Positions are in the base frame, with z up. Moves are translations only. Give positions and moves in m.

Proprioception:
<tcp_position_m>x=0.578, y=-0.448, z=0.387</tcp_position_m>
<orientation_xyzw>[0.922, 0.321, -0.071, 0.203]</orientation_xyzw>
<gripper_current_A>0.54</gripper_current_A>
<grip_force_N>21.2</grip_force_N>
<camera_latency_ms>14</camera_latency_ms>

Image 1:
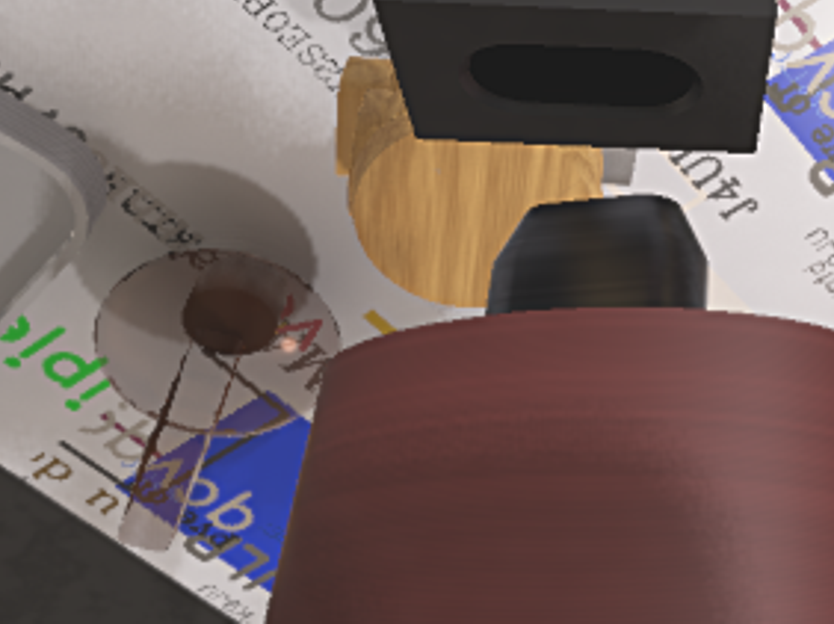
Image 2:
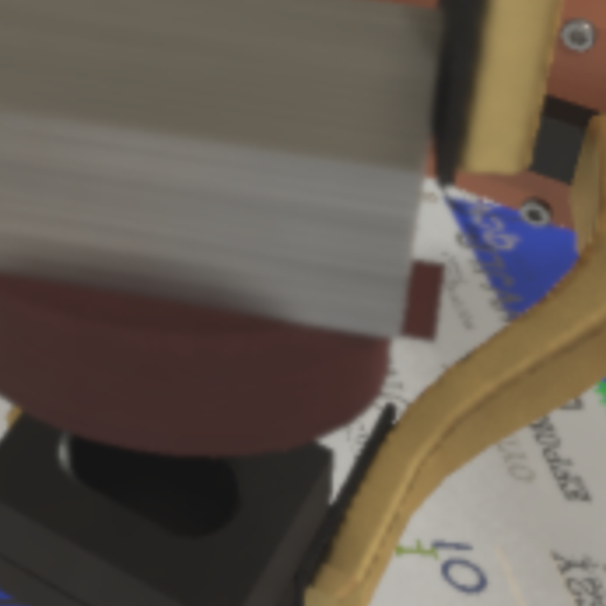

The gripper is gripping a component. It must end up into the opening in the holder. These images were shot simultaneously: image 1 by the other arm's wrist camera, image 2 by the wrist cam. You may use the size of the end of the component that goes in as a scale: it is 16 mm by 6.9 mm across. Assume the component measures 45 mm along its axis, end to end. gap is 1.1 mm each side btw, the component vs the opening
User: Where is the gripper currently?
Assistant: x=0.578, y=-0.448, z=0.387
